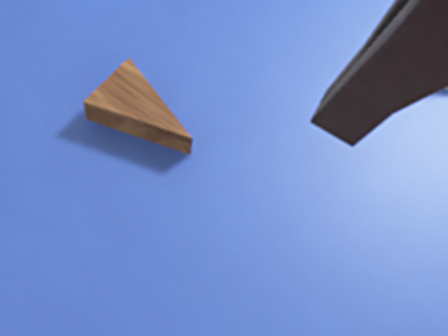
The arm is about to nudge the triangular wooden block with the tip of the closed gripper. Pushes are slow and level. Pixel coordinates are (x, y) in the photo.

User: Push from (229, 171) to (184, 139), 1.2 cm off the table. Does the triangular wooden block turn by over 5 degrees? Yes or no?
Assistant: No
